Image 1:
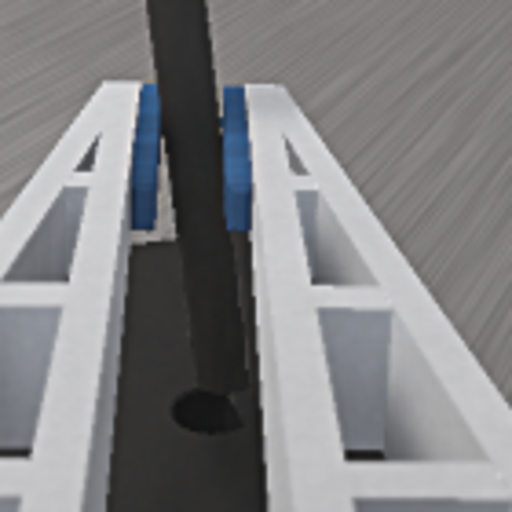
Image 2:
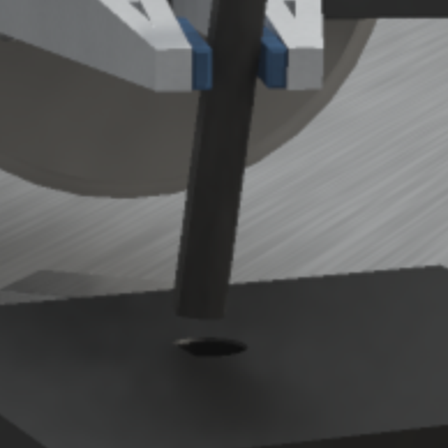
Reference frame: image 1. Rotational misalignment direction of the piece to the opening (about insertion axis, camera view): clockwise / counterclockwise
clockwise

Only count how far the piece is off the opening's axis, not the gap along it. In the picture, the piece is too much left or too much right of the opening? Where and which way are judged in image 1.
Too much right

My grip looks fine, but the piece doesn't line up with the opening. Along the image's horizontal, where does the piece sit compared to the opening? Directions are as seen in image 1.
To the right of it.

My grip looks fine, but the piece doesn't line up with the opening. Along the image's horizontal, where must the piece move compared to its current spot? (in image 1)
To the left of it.

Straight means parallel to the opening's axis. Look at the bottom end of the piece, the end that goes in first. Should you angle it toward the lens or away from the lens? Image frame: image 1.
toward

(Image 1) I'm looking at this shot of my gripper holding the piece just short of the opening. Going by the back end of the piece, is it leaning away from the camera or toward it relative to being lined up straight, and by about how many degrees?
Toward the camera, 3°

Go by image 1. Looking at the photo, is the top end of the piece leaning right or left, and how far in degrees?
Left, 7°

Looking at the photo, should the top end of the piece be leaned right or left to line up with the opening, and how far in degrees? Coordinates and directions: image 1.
Right, 7°

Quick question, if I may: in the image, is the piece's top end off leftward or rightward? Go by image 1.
It is off 7° leftward.
